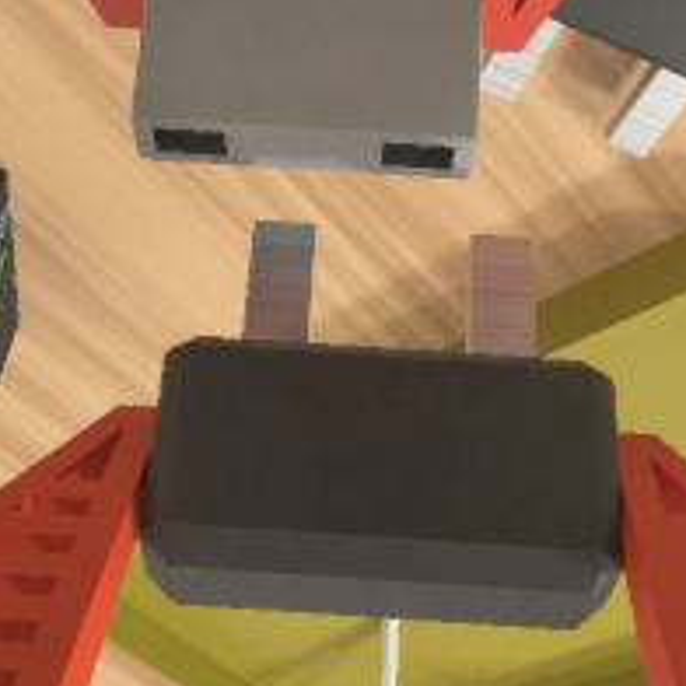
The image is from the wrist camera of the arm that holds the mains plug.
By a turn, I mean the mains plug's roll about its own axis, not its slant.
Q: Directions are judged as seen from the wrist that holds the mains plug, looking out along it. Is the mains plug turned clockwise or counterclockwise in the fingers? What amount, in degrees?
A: clockwise, 2 deg

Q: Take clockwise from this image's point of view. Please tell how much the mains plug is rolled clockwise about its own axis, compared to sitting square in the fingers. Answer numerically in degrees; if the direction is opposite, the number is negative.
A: 2
